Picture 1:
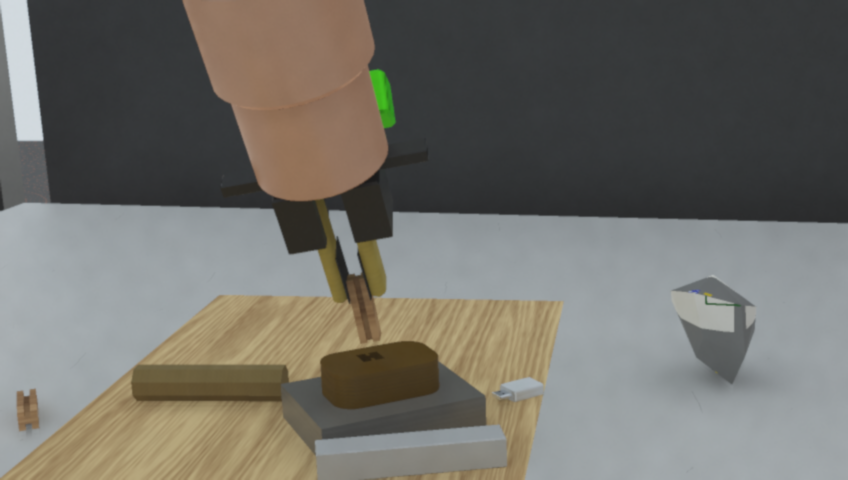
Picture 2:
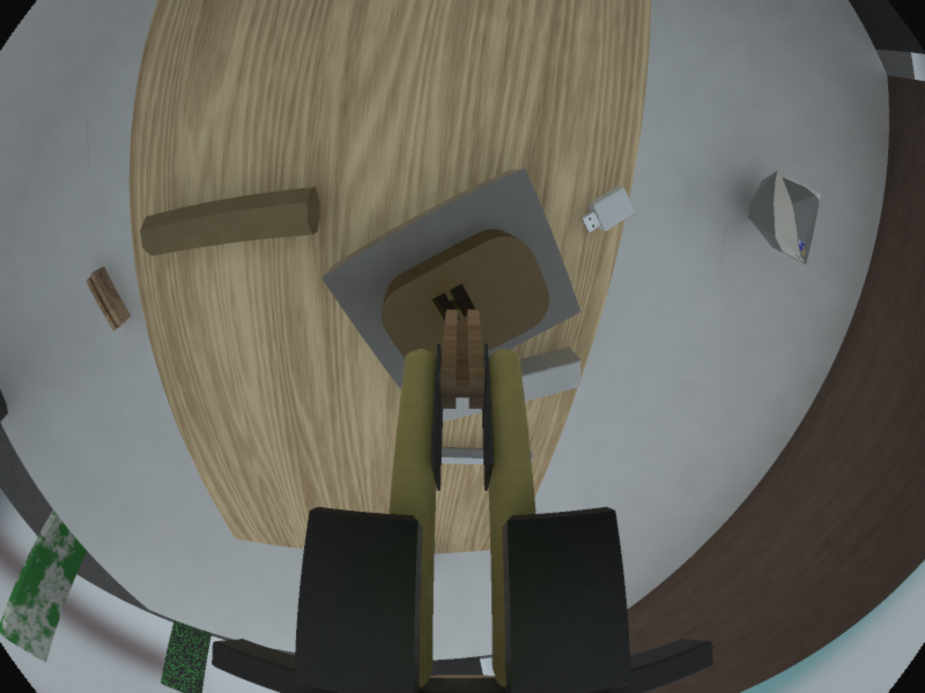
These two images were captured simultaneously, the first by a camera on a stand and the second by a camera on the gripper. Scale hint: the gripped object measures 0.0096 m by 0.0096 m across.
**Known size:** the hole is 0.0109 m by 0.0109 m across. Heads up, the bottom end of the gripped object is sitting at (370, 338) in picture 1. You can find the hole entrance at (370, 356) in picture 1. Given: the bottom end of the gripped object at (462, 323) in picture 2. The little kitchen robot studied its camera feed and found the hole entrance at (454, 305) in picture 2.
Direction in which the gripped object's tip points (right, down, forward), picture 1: [0.19, 0.93, 0.30]
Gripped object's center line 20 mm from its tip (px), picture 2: (462, 361)
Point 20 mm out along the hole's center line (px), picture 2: (464, 331)
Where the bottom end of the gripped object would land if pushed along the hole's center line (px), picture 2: (457, 311)
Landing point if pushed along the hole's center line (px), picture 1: (372, 358)

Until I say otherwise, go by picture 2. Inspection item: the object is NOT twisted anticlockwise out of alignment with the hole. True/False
True

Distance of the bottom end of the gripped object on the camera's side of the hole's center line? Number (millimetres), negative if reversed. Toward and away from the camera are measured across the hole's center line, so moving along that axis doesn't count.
-2.5

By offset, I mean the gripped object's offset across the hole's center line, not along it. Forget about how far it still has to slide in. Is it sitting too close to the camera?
No

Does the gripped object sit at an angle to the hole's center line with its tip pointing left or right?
Right

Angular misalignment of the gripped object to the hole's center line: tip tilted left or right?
Right
